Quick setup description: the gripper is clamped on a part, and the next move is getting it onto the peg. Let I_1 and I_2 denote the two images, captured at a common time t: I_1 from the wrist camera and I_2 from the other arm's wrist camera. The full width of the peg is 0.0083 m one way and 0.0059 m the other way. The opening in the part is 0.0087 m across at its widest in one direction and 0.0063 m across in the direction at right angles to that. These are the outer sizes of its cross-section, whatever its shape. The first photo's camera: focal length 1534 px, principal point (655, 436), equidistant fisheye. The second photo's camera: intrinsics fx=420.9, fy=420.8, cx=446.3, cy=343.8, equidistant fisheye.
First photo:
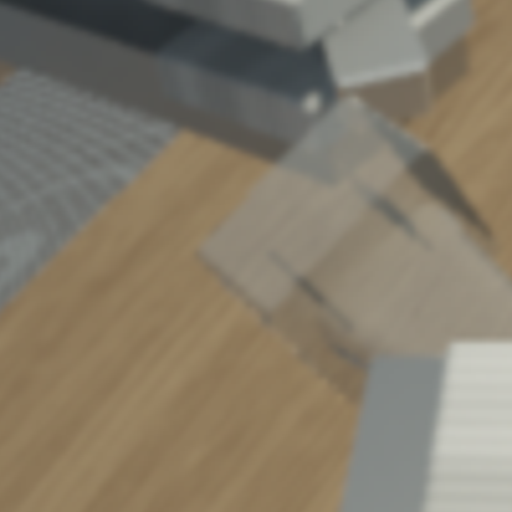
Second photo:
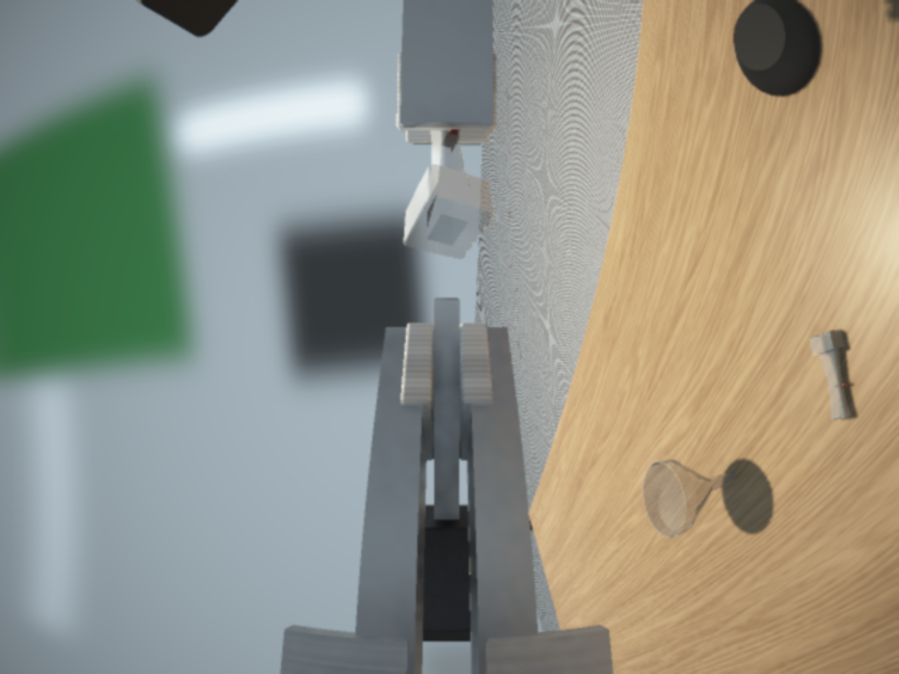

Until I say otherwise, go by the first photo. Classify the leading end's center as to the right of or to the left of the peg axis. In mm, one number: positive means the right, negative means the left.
-8.9
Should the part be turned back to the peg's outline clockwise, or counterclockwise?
clockwise
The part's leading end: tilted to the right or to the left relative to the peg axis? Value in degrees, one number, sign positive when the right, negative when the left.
-25
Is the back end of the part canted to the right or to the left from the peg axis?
right
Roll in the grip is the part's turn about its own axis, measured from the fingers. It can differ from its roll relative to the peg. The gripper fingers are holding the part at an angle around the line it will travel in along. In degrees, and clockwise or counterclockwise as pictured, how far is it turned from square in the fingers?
24 degrees, counterclockwise
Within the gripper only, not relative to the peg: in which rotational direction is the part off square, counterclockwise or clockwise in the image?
Counterclockwise
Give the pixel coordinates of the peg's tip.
(386, 100)
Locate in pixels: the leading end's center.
(312, 221)
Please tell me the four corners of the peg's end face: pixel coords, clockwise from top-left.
(343, 87), (423, 69), (428, 113), (350, 130)
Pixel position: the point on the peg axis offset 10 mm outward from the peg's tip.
(410, 165)
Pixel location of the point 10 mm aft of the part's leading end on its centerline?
(386, 278)
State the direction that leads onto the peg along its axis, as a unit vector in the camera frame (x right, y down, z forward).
[-0.32, -0.70, 0.63]
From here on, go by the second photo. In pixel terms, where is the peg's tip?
(446, 299)
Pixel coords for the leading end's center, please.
(447, 230)
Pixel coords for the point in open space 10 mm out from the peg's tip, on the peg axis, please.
(446, 258)
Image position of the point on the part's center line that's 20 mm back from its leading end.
(446, 172)
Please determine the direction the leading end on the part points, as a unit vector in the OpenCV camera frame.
[0.01, 0.89, -0.45]
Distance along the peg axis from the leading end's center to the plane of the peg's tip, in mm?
14.2 mm
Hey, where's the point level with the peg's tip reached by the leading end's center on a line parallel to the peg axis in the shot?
(447, 293)
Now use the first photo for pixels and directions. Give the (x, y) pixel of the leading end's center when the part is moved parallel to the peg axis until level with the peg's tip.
(287, 124)
